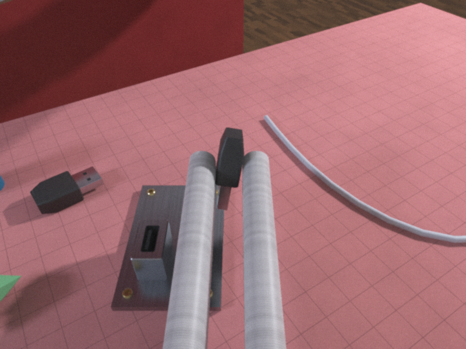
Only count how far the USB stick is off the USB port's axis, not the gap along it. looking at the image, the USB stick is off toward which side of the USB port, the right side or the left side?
the right side
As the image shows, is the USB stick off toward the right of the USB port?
Yes
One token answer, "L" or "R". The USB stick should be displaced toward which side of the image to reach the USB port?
L
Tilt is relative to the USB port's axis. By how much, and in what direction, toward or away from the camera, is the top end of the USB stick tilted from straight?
16° away from the camera
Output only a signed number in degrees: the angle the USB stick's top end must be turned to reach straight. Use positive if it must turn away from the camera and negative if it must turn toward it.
-16
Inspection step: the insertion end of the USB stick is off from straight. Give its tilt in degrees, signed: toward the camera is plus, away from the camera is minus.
16°
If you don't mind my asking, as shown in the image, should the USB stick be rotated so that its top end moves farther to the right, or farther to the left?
Its top end should move 13° farther to the left.
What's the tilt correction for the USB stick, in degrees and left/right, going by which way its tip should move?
13° right
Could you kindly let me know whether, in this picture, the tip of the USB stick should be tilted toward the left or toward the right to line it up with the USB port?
The tip should be tilted toward the right.
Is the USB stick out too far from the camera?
Yes
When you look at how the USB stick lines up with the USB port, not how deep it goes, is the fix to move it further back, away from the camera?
No
